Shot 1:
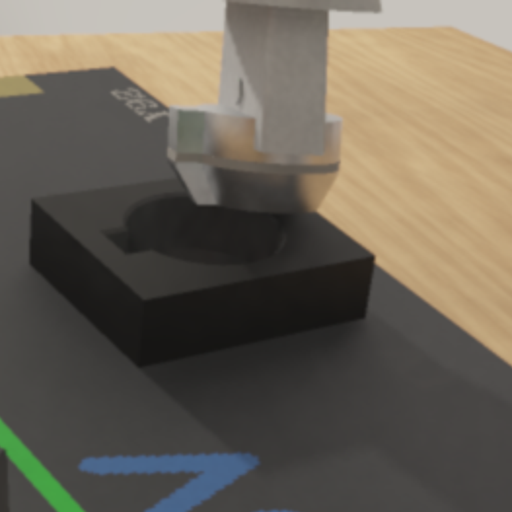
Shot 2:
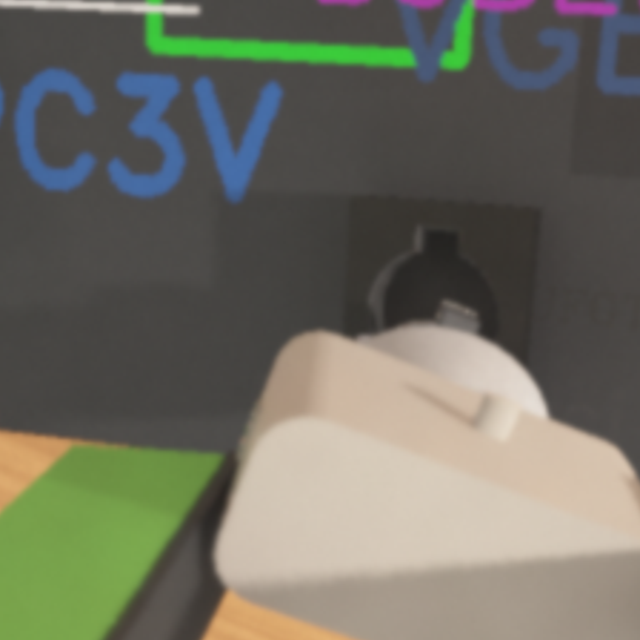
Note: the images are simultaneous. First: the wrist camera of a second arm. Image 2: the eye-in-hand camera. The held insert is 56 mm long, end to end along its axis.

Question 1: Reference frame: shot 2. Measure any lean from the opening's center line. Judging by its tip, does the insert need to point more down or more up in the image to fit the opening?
down
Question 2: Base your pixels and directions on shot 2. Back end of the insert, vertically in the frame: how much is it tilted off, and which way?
8°, down
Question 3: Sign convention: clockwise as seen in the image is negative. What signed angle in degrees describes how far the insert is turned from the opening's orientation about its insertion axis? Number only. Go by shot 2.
-20
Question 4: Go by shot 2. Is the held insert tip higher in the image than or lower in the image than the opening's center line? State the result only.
lower
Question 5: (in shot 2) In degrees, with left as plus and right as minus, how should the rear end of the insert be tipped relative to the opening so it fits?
+15°
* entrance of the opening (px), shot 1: [205, 227]
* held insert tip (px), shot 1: [264, 204]
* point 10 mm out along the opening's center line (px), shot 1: [214, 138]
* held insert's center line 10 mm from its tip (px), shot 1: [269, 108]
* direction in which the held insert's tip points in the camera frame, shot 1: [-0.09, 0.95, 0.29]
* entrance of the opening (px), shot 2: [433, 316]
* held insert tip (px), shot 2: [423, 374]
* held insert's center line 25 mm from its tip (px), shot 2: [437, 442]
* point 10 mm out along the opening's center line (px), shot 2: [415, 325]
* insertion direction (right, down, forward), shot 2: [0.20, -0.22, 0.95]
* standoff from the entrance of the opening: 2 mm
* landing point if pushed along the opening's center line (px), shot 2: [426, 372]
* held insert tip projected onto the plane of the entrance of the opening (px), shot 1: [262, 219]
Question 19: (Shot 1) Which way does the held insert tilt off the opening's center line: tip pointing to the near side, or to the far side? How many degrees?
16° to the near side
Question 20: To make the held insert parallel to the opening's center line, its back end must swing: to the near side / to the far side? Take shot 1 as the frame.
near side
